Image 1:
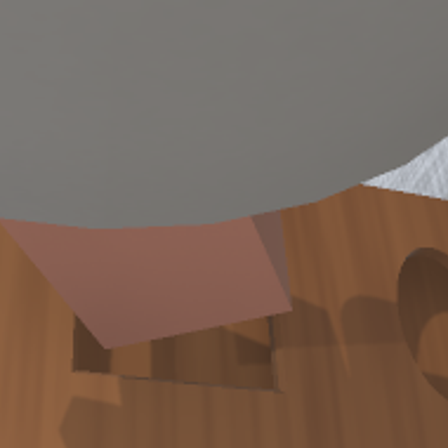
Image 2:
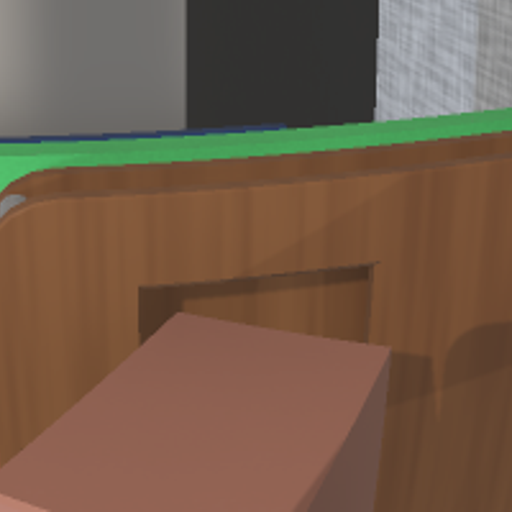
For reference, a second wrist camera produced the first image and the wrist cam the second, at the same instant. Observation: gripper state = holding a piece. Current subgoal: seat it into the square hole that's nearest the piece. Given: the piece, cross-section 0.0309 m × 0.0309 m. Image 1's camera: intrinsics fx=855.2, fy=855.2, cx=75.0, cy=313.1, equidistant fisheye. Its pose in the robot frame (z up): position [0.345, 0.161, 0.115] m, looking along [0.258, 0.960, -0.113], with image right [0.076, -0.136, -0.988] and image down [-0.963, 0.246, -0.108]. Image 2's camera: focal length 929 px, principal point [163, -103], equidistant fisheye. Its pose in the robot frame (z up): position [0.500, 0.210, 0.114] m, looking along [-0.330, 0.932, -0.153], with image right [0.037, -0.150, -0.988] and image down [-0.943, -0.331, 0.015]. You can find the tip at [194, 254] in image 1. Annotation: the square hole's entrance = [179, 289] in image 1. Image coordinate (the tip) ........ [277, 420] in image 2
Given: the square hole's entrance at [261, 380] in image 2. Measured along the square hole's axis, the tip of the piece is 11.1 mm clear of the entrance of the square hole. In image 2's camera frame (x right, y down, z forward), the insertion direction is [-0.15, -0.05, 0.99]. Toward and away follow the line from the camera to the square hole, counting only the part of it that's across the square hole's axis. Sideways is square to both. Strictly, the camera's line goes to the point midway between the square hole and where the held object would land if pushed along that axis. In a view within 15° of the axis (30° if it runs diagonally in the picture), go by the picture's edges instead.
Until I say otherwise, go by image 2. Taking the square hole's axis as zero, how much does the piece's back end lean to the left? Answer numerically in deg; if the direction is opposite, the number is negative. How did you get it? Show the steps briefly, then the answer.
Tip at [277, 420]
20 mm back along its center line: [225, 495]
If it were straight, that would be at [318, 503]
The difference has a component of 80.8 px to the left
At about 8.01 px/mm, that's 80.8 / 8.01 = 10.1 mm
Its back end leans asin(10.1 / 20) = 30° that way, so its tip points to the right
So: 30

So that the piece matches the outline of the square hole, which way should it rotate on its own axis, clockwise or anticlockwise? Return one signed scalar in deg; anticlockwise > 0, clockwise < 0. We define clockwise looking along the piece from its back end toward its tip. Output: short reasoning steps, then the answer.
Across its tip, its midline runs from [183, 400] to [378, 437]
Matched to the square hole, that would run from [183, 400] to [378, 437]
So it's rolled about 0°
So: 0

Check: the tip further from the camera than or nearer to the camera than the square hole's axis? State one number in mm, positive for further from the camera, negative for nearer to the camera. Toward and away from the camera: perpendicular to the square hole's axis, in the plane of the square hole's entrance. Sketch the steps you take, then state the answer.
Image 2: tip at [277, 420], square hole at [261, 380]
Image 1: tip at [194, 254], square hole at [179, 289]
Let g be the gap along the axis, d the offset away from image 2's camera, and s the offset to the right in image 2
s ≈ -0.4 mm
In image 2 it looks 6.5 mm out along the axis: 0.58 g + 0.81 d = 6.5
In image 1 it looks 6.3 mm out along the axis: 0.59 g - 0.57 d + 0.57 s = 6.3
Solving: g = 11.1 mm, d = 0.1 mm
So: 0.1

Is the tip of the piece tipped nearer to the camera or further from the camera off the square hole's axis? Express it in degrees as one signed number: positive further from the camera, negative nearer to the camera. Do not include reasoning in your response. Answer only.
17

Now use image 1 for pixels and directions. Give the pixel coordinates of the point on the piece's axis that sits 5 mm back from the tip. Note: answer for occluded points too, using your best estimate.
[184, 236]

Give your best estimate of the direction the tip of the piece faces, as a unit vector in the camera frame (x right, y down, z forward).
[0.43, 0.52, 0.74]

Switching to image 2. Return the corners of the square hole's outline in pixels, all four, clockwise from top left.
[145, 291], [376, 267], [360, 451], [148, 479]

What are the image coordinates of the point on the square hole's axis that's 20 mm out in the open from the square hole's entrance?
[297, 453]

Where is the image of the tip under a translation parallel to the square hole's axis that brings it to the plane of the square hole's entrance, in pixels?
[258, 381]

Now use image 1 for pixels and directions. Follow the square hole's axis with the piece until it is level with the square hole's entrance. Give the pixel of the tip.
[177, 290]
